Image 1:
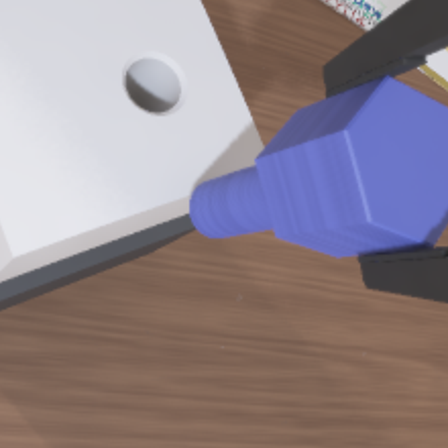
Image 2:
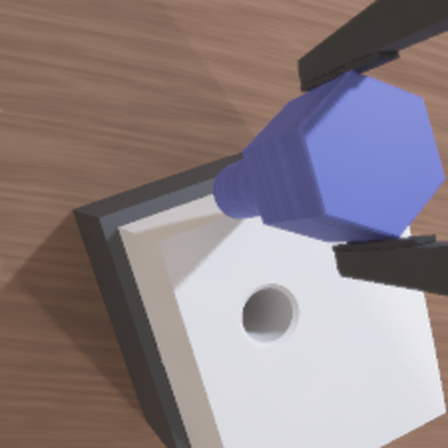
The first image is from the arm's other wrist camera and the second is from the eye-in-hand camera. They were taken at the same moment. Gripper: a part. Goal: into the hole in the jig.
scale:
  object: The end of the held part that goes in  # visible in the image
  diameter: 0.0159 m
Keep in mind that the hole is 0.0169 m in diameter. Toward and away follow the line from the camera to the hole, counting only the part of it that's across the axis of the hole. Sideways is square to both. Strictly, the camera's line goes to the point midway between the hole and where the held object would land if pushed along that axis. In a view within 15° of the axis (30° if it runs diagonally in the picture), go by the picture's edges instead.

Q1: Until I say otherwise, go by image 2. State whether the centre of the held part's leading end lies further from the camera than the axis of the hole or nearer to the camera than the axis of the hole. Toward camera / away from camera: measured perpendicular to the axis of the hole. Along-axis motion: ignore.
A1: Nearer
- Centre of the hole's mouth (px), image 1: [155, 82]
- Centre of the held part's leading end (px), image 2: [239, 191]
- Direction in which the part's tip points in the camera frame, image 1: [-0.45, 0.03, 0.89]
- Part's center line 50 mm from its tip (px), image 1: [331, 180]
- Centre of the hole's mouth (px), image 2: [269, 316]
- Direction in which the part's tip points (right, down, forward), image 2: [-0.24, -0.01, 0.97]
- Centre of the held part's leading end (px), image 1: [215, 209]
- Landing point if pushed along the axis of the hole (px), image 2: [233, 190]
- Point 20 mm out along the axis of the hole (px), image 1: [185, 52]
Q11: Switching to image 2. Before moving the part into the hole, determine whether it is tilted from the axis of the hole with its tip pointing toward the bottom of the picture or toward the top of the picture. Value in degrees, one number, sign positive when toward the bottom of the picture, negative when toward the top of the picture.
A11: 6
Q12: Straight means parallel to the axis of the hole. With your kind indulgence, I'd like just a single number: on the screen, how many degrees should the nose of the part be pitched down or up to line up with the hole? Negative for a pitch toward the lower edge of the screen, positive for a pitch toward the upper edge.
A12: +6°
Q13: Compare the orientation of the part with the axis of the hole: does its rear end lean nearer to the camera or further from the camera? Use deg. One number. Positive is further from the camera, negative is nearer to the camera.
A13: -4
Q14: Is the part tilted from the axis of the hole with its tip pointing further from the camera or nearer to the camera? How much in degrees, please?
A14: Further, 4 degrees
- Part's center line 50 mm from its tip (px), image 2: [319, 169]
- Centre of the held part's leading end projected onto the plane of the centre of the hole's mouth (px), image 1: [208, 213]
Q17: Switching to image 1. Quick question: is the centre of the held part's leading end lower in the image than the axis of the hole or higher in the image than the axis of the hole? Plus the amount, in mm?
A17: Lower, 37.1 mm
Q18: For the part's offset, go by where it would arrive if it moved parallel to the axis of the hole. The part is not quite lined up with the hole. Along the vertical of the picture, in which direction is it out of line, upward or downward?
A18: Downward
